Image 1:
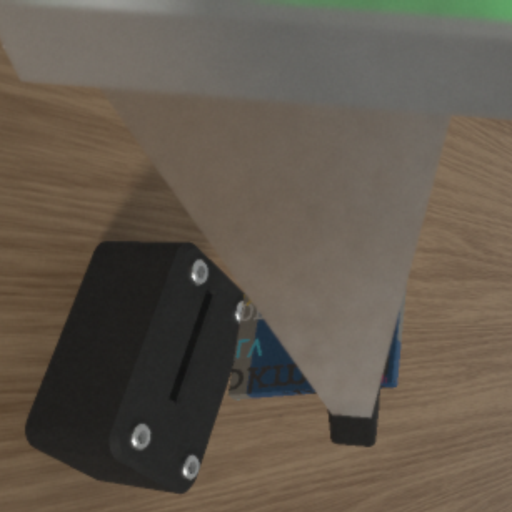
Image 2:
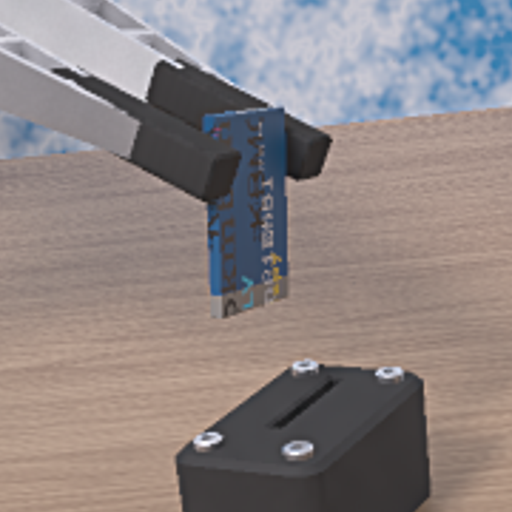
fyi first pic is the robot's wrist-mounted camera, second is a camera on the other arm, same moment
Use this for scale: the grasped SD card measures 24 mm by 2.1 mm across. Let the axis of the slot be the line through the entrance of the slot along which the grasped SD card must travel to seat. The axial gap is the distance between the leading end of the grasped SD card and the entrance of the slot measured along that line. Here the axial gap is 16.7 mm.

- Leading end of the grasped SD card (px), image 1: [240, 337]
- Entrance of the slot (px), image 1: [193, 345]
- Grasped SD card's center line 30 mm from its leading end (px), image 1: [390, 321]
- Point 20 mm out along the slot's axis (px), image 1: [277, 351]
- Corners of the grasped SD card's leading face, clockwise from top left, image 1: [246, 278], [252, 283], [233, 399], [227, 395]
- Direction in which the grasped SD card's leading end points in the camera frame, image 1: [-0.91, 0.07, 0.40]
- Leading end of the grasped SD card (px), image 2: [251, 307]
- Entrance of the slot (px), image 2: [306, 400]
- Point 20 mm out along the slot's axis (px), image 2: [294, 288]
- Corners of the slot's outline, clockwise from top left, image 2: [267, 426], [331, 375], [343, 376], [280, 427]
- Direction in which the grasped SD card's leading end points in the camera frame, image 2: [0.02, 0.93, 0.37]
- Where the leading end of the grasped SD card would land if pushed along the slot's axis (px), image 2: [262, 400]
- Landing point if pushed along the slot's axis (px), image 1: [168, 333]
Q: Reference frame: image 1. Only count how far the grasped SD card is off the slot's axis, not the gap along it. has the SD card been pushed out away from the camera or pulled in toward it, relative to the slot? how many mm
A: pulled in toward the camera, 8.0 mm
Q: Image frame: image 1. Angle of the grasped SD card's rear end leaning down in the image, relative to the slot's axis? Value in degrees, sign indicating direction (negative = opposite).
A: -9
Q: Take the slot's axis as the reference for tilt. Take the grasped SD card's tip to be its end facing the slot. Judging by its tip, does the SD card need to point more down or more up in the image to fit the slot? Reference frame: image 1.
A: up
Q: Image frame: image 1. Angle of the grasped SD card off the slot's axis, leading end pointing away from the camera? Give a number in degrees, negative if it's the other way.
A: -4
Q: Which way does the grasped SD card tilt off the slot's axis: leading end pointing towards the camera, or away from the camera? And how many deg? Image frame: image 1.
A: Towards, 4°
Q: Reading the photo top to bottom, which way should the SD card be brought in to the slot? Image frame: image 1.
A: Toward the bottom
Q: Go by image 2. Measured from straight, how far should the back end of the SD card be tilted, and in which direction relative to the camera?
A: 8°, toward the camera
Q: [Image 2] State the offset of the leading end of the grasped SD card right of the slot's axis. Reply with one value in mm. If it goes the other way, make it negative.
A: -7.7
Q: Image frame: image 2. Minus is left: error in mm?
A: -7.7 mm
